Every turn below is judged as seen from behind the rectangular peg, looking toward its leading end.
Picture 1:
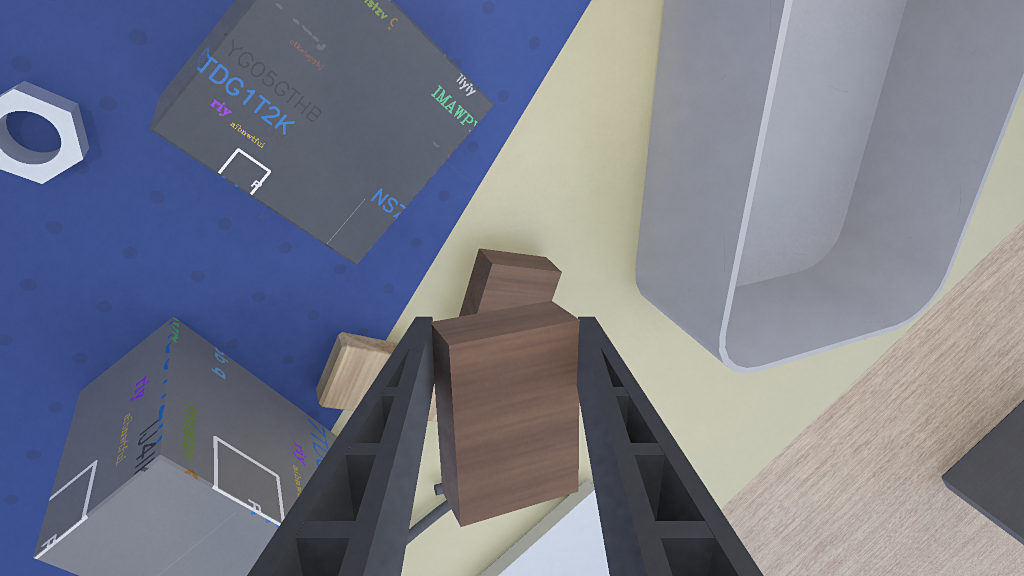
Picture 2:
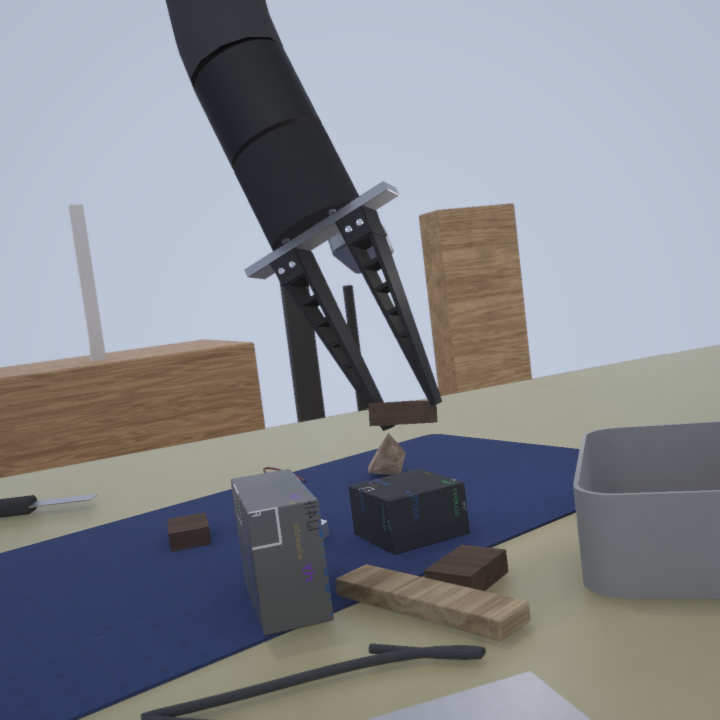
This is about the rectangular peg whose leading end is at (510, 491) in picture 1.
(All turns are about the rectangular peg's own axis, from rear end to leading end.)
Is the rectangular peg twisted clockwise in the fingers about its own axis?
No
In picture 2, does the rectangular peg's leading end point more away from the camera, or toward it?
Toward
